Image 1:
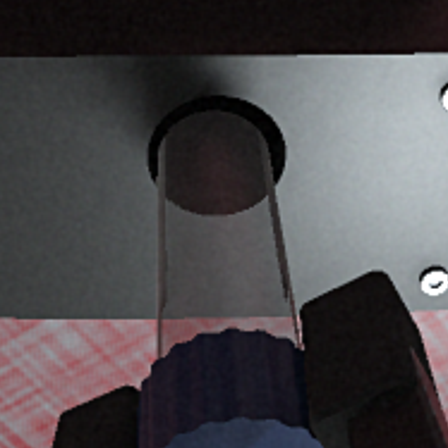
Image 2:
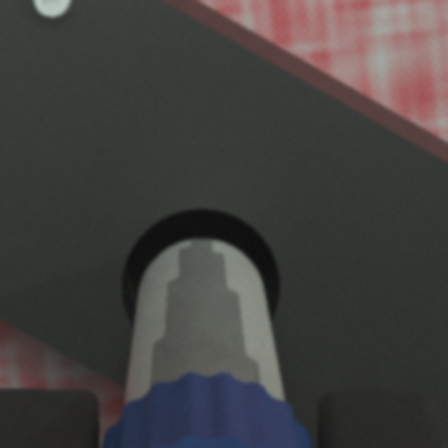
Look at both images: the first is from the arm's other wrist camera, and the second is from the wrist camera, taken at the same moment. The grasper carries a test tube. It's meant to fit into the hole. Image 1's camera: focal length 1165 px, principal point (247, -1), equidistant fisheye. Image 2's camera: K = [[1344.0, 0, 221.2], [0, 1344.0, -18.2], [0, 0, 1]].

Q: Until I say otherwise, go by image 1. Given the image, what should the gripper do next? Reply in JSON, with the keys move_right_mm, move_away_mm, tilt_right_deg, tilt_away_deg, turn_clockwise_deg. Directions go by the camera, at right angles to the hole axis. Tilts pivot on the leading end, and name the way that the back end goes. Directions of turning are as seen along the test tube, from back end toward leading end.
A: {"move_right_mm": 0.4, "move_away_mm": 0.8, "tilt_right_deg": 0, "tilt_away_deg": 0, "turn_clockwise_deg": 0}
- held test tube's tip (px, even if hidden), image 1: (213, 156)
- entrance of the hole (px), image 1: (216, 157)
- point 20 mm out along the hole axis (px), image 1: (225, 248)
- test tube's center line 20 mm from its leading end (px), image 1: (220, 248)
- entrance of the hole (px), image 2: (200, 286)
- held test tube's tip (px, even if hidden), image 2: (201, 298)
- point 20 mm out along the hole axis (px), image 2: (201, 350)
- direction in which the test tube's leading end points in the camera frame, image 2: [-0.02, -0.07, 1.00]
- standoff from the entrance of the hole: 1.1 mm
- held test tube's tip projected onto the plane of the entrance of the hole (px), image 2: (201, 295)
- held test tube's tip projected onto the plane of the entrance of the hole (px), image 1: (212, 151)
